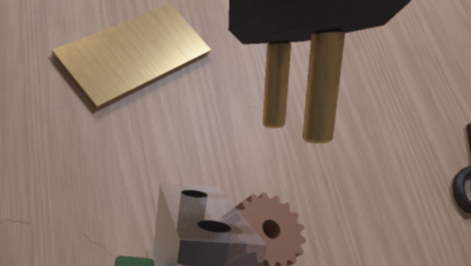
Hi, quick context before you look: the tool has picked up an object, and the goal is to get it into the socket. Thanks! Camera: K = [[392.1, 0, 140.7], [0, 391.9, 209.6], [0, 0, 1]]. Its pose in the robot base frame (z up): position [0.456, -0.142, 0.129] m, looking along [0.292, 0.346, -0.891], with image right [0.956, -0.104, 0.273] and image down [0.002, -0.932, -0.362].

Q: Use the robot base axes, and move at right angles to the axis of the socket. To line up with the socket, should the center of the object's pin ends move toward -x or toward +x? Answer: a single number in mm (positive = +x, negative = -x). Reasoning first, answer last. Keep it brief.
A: Move to the right ≈ -13.5 mm, along [0.84, -0.34, 0.42]
Move away from the viewer ≈ -3.4 mm, along [0.53, 0.56, -0.63]
x: -13.5 × 0.84 + -3.4 × 0.53 = -13.1 mm
Final answer: -13.1
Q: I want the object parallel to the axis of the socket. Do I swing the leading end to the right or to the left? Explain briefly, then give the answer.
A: Leading end at [292, 133]
20 mm back along its center line: [302, 8]
If it were straight, that would be at [318, 8]
The difference has a component of 16.1 px to the left
At about 6.57 px/mm, that's 16.1 / 6.57 = 2.5 mm
Its rear end leans asin(2.5 / 20) = 7° that way, so its leading end points to the right
Final answer: Left
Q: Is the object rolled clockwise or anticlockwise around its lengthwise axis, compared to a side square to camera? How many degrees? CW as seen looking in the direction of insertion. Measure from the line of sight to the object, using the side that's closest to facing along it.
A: 23° anticlockwise
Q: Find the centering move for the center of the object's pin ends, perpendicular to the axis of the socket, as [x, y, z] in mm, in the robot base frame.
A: [-13.2, 2.7, -3.5]
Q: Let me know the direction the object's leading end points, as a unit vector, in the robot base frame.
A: [0.14, -0.77, -0.62]
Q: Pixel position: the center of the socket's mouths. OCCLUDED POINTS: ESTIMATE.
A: [203, 207]
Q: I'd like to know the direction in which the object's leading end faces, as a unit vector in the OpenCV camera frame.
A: [0.04, 0.95, 0.32]
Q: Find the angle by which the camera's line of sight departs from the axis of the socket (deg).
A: 72
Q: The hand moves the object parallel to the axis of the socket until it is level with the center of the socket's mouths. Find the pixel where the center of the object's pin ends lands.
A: [275, 214]
